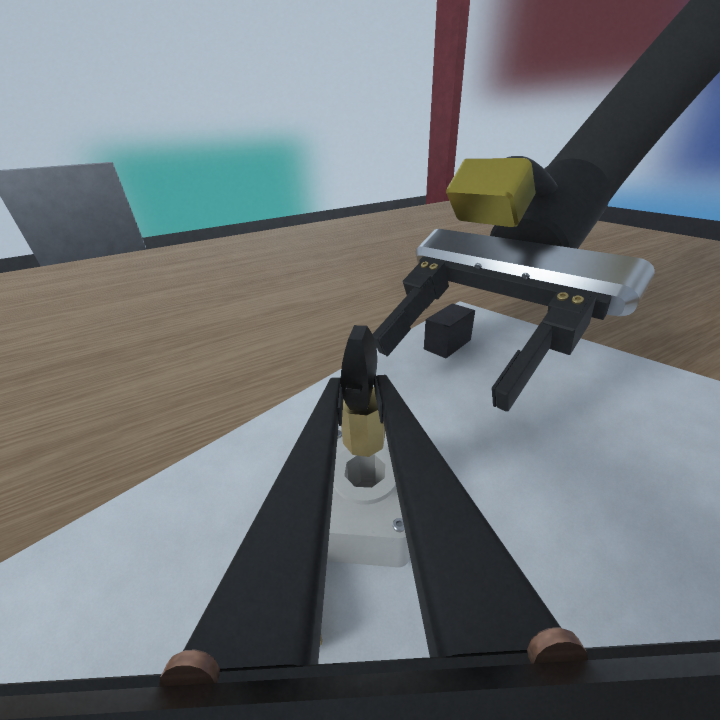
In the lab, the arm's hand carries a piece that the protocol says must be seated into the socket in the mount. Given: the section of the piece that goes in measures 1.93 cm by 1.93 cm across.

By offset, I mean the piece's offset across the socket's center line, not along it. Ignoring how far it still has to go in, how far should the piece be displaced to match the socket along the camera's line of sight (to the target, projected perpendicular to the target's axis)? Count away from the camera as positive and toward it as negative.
-2.8 mm
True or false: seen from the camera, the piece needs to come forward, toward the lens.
True
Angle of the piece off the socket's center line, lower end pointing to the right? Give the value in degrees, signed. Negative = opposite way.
0
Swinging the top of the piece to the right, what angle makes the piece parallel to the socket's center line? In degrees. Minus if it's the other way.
0
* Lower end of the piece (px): (364, 441)
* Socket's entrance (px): (365, 469)
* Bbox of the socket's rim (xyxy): [344, 454, 385, 487]
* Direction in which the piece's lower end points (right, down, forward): [0.05, 0.83, 0.56]
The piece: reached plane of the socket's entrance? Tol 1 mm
No
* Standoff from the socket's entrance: 17.8 mm
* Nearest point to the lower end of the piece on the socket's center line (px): (363, 445)
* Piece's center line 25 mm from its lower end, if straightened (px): (362, 402)
